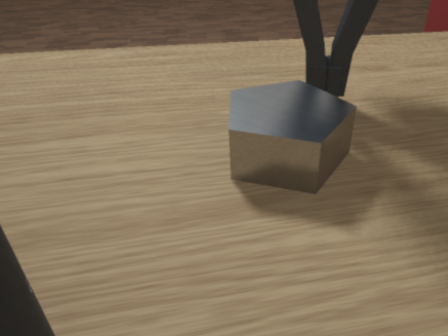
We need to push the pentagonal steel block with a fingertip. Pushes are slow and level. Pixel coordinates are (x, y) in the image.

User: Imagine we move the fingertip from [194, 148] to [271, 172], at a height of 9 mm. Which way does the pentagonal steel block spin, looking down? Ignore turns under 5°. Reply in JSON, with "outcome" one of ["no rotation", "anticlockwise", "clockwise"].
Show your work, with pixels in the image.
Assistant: In the image, it goes mostly right.
The center of mass is at [286, 131]. Projected to the push's height, it's at [285, 139].
The push's line passes below the center of mass.
Pushing right, below the center of mass, turns it counterclockwise.
Answer: {"outcome": "anticlockwise"}
